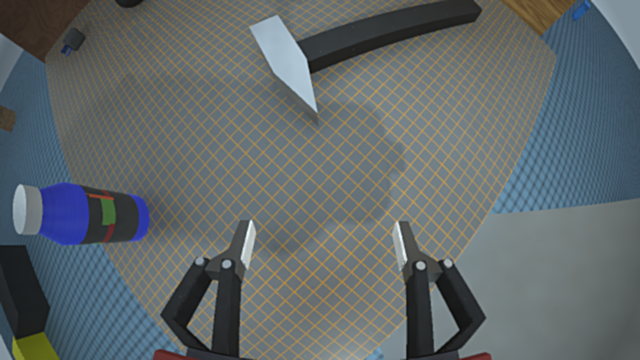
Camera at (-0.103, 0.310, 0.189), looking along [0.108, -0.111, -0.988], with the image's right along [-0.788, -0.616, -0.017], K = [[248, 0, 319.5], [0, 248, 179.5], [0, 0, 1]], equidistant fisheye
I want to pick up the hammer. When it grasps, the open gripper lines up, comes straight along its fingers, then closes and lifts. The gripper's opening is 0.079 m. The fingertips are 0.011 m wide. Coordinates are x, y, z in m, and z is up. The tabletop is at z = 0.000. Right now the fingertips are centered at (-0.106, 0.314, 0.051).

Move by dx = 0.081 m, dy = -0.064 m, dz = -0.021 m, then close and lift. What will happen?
It slips out of the fingers as they lift.

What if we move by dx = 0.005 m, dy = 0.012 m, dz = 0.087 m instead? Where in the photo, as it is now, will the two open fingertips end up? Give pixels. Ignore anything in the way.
(127, 254) and (449, 269)

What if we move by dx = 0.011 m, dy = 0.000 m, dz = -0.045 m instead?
(260, 215) and (365, 216)

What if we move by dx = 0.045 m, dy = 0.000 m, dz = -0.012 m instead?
(209, 181) and (330, 182)
